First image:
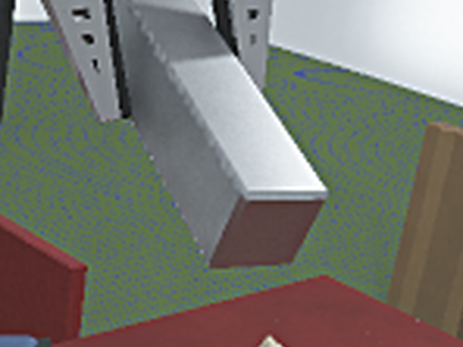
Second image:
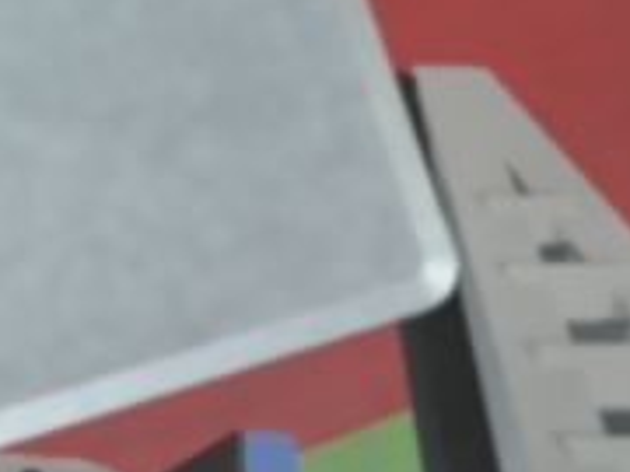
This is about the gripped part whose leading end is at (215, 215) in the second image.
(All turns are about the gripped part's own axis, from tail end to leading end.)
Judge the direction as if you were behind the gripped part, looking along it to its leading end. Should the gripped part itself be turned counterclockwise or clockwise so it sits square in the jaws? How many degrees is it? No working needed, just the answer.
Clockwise, 17.7°

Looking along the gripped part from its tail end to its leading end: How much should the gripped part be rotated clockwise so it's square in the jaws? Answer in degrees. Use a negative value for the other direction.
17.7

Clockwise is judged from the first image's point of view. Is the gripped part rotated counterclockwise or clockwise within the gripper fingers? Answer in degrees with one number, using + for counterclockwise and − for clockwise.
-17.7
